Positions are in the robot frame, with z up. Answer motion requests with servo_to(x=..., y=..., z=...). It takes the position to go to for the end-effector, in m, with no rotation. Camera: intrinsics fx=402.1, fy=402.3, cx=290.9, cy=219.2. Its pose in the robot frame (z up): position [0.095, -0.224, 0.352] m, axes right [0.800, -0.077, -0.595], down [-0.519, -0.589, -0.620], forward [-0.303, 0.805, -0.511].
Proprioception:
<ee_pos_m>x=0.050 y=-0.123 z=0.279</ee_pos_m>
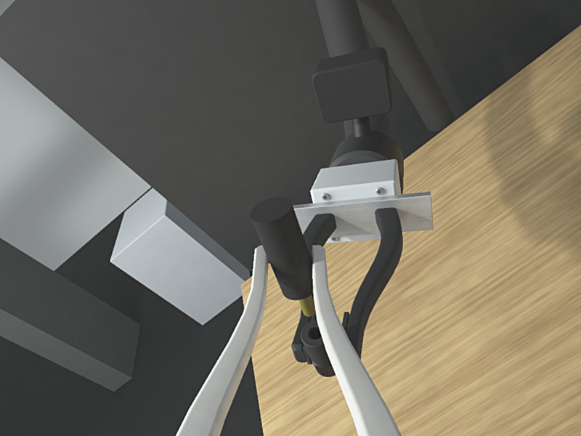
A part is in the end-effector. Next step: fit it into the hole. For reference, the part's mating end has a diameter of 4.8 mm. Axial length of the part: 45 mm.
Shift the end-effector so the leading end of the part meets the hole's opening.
servo_to(x=0.045, y=-0.123, z=0.268)
